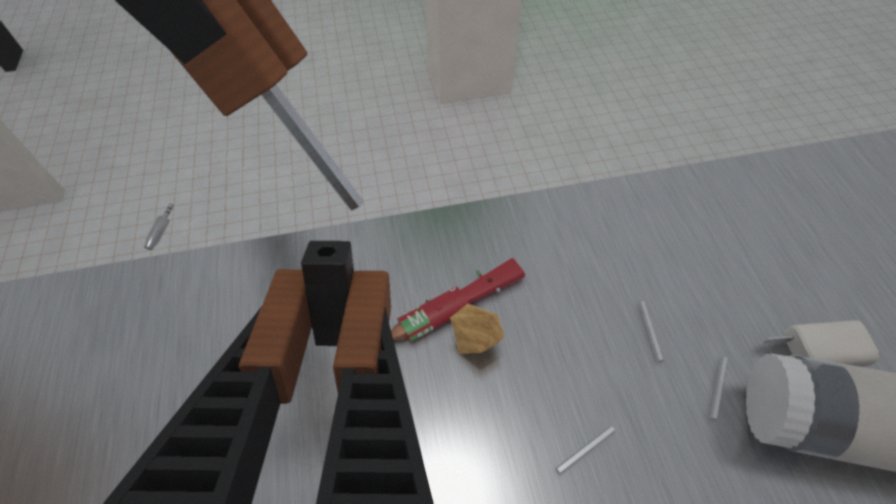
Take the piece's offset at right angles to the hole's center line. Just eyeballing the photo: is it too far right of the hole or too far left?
It's too far right.
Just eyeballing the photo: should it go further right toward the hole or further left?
It should go further left.
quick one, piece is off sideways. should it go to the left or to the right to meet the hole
to the left
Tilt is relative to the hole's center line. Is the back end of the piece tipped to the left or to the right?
left
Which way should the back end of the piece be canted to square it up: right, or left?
It should be canted right.
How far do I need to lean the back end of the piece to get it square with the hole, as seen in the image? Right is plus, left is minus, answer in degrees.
30°
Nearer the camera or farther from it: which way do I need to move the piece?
Nearer the camera.
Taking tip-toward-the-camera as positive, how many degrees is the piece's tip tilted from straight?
10 degrees
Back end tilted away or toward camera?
away
